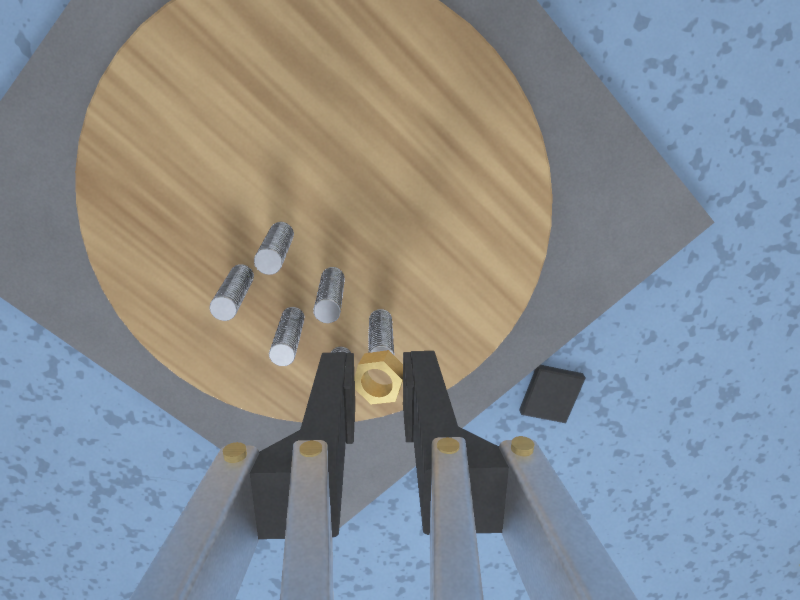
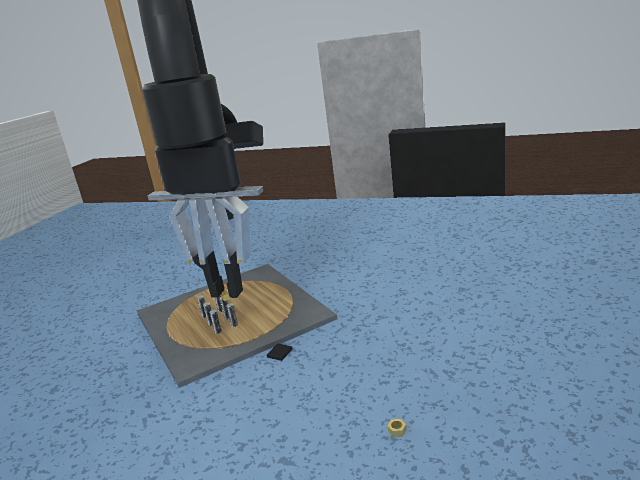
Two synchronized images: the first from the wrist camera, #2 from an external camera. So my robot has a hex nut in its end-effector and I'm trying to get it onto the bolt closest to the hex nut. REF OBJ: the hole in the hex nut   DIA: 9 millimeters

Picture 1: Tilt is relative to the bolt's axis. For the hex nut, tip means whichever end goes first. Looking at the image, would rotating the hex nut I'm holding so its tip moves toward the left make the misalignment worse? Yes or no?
No
